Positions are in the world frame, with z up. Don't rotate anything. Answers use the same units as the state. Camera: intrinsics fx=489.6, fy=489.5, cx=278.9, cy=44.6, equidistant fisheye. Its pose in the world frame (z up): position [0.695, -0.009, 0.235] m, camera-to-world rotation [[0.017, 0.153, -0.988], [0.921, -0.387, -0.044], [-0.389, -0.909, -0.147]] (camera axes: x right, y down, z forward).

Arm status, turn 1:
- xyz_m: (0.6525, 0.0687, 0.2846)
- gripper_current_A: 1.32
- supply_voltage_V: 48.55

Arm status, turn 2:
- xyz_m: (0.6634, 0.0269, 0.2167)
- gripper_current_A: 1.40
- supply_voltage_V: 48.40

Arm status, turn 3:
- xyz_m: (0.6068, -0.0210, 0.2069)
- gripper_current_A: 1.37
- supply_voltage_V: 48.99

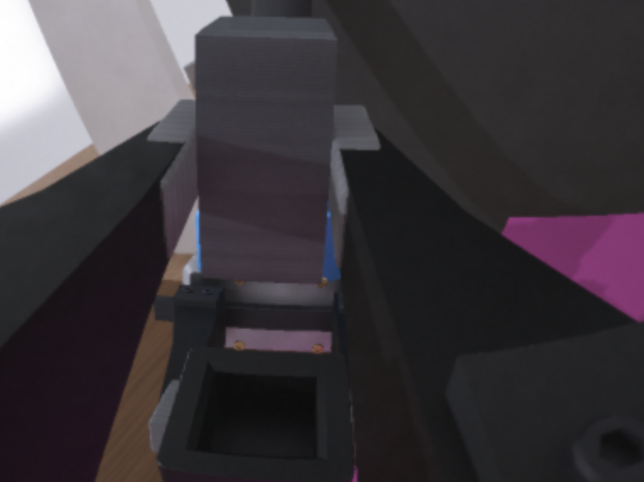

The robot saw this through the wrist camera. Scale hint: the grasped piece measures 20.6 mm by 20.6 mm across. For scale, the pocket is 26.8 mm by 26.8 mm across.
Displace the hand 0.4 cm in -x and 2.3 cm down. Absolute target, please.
(0.6028, -0.0210, 0.1839)

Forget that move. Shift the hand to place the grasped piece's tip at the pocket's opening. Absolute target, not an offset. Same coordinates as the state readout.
(0.6070, -0.0408, 0.1641)

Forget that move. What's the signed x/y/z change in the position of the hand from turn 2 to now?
(-0.0566, -0.0479, -0.0098)
